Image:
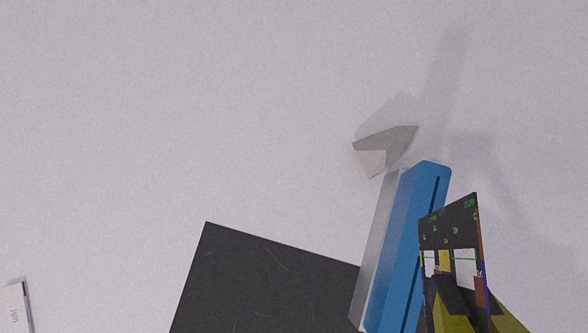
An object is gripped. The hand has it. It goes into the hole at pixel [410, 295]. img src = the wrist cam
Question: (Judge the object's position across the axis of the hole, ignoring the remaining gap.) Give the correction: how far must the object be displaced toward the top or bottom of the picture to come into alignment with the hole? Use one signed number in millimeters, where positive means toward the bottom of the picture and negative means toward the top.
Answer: +20.8 mm
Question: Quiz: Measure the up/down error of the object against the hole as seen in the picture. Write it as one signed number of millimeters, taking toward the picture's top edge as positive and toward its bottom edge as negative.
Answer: +20.8 mm
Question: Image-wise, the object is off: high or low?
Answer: High
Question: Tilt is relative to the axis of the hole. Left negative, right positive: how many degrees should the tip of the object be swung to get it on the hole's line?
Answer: -7°
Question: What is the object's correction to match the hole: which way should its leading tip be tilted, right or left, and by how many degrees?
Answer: Left, 7 degrees
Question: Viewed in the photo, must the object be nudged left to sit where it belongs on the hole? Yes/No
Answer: No
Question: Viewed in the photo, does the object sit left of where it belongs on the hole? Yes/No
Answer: Yes
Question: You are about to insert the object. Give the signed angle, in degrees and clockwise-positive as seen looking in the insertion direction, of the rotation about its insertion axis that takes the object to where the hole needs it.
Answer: +17°
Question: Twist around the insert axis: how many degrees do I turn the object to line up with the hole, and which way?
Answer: 17°, clockwise
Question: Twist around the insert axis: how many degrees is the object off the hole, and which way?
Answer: 17°, counterclockwise
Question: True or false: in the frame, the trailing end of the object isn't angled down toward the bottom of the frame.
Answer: True
